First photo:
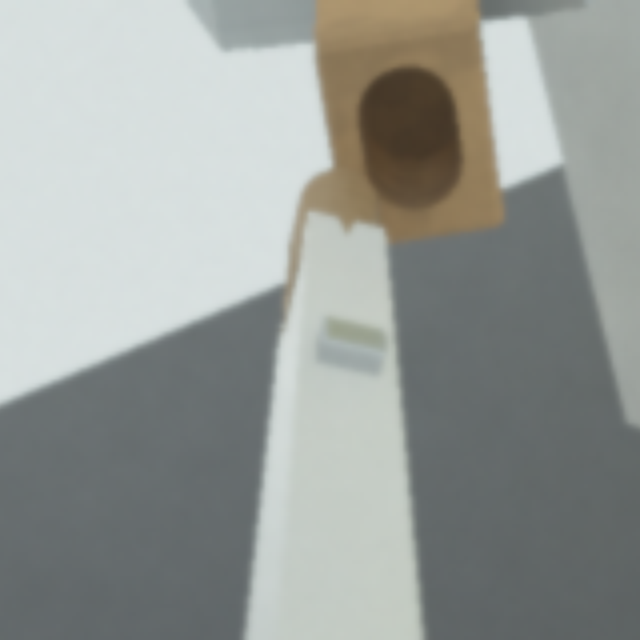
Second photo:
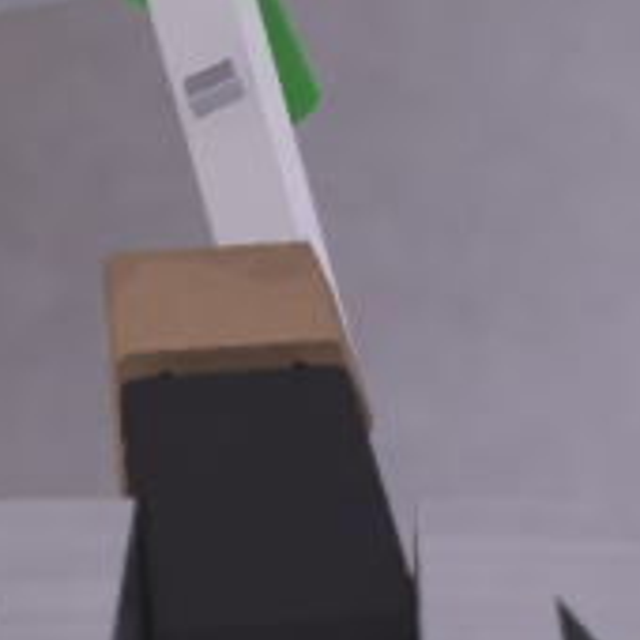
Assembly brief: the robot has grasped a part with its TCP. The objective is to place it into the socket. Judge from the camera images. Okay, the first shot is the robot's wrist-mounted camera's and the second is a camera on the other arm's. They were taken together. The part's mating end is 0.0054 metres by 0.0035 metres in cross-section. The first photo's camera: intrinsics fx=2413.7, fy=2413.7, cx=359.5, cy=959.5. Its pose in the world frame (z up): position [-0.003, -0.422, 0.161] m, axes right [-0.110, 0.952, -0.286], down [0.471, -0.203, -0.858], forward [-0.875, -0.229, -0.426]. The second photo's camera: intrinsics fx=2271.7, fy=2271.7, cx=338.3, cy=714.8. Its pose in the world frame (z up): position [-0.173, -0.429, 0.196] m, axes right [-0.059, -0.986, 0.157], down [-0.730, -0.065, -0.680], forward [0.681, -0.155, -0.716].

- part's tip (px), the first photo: (333, 227)
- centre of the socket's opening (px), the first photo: (410, 139)
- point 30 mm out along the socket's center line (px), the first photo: (422, 444)
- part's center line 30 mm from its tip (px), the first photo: (325, 543)
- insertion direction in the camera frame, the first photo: [0.00, -0.60, 0.80]
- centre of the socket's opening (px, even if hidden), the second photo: (211, 361)
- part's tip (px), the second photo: (316, 407)
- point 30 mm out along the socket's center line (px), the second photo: (146, 44)
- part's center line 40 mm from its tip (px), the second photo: (203, 2)
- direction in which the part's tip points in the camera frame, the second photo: [0.15, 0.61, -0.78]
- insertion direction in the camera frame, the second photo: [0.14, 0.60, -0.79]
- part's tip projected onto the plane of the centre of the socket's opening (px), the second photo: (321, 424)
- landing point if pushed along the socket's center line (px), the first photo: (333, 217)

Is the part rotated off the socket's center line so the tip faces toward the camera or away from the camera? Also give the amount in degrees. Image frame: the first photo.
away, 1 deg

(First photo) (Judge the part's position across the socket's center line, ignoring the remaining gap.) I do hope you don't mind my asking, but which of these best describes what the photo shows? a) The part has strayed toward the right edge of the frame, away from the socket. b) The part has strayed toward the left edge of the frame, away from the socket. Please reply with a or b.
b

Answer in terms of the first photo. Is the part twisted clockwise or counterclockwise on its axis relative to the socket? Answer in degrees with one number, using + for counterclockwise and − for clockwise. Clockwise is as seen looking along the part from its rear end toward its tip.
-23

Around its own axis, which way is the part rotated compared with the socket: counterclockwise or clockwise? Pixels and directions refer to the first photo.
clockwise

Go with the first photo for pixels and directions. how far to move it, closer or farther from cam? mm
closer, 3 mm

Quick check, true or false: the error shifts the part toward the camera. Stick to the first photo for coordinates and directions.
False

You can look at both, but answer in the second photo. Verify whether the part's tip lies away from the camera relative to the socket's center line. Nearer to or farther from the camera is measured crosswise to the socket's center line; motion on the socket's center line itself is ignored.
yes

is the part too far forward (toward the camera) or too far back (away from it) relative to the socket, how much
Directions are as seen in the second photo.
too far back, 3 mm
